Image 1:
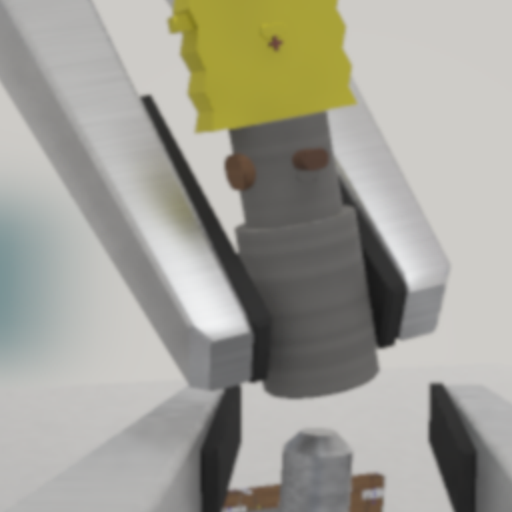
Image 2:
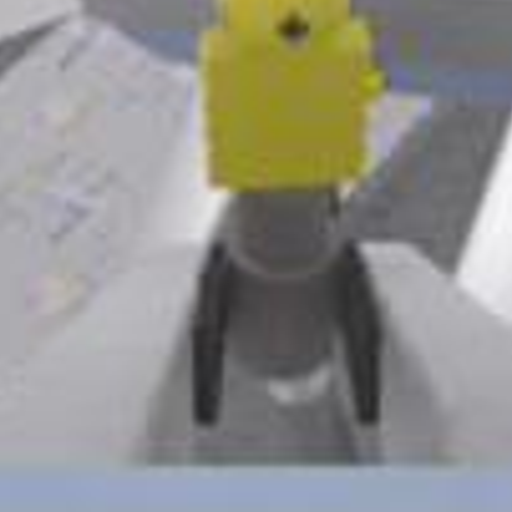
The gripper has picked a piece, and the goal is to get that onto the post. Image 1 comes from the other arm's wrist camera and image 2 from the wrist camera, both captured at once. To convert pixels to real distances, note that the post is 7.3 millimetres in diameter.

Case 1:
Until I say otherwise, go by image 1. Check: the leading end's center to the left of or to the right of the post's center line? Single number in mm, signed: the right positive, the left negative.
-0.1
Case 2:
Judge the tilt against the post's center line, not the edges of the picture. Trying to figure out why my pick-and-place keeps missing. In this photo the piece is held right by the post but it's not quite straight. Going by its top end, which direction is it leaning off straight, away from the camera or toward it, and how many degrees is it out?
Toward the camera, 6°
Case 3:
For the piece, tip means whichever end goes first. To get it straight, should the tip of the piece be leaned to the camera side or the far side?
Lean it 6° to the camera side.
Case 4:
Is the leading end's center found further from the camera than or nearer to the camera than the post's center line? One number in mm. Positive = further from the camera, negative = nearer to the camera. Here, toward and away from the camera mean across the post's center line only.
0.0
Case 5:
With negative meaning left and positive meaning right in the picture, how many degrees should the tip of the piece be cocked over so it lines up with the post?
-13°
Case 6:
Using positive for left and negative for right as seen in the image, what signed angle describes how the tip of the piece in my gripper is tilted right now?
-13°
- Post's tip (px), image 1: [319, 431]
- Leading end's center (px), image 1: [321, 381]
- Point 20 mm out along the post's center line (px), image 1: [332, 236]
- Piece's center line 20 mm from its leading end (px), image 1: [288, 186]
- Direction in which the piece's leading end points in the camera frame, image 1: [0.16, 0.96, 0.24]
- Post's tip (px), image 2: [293, 368]
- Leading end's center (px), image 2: [283, 340]
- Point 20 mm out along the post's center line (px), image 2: [248, 254]
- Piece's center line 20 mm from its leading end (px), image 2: [284, 215]
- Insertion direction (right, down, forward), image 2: [0.25, 0.67, 0.70]
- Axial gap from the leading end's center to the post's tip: 5.3 mm
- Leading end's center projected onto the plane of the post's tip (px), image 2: [294, 368]
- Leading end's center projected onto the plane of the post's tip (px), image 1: [318, 431]
